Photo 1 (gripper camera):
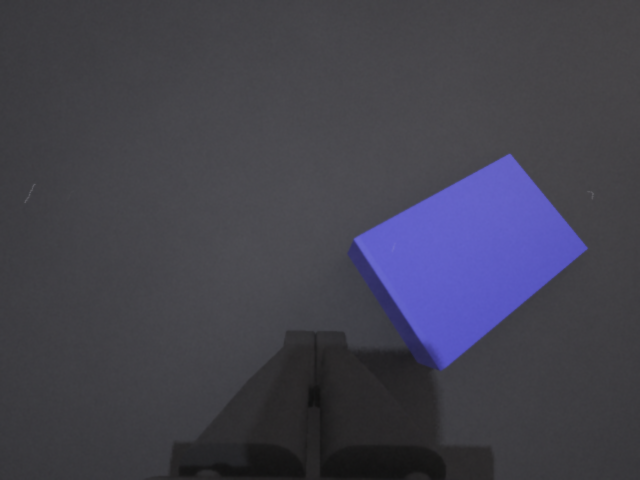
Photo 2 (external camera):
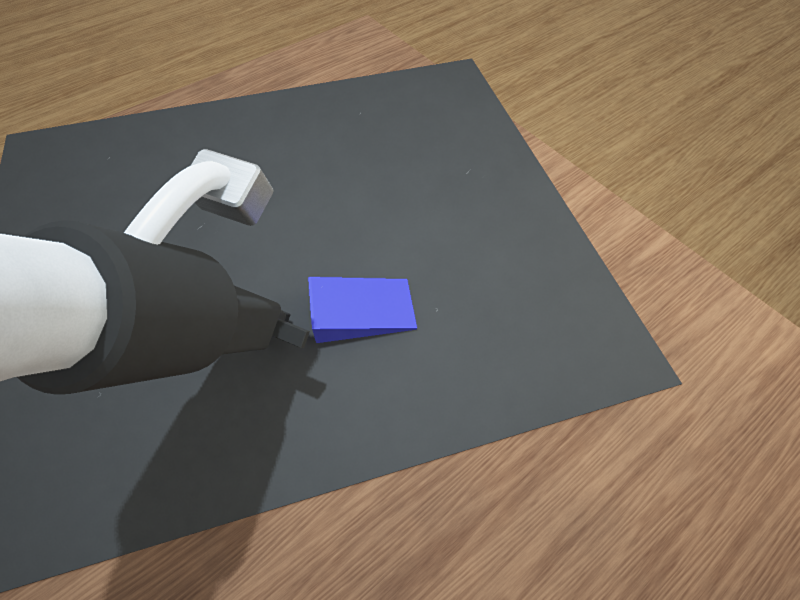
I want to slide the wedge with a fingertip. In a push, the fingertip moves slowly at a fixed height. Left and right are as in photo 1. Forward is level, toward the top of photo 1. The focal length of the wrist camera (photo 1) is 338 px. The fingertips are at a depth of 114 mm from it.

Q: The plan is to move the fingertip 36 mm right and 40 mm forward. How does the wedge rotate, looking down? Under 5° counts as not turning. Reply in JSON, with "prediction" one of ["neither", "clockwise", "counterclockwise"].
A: {"prediction": "clockwise"}

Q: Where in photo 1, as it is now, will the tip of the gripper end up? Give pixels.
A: (414, 226)
